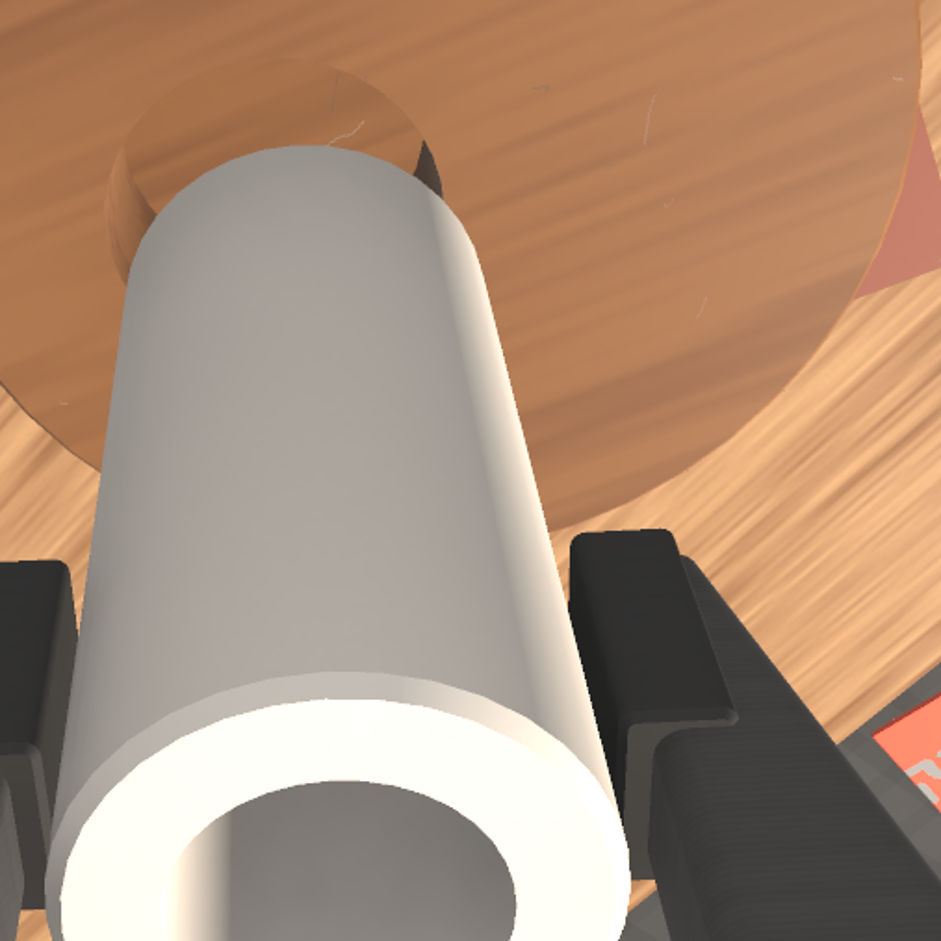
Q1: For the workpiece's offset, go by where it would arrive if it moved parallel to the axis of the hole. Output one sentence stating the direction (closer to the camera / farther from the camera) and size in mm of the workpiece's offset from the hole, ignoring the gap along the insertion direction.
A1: The workpiece is 3 mm farther from the camera.

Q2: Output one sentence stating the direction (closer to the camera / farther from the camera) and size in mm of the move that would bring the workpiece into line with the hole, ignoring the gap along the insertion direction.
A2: Move it 3 mm closer to the camera.

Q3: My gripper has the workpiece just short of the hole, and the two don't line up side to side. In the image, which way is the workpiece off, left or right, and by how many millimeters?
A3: Right, 3 mm

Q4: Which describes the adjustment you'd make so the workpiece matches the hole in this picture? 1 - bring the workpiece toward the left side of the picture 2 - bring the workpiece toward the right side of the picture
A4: 1

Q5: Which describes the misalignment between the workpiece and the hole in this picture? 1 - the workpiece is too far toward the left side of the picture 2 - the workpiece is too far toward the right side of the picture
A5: 2
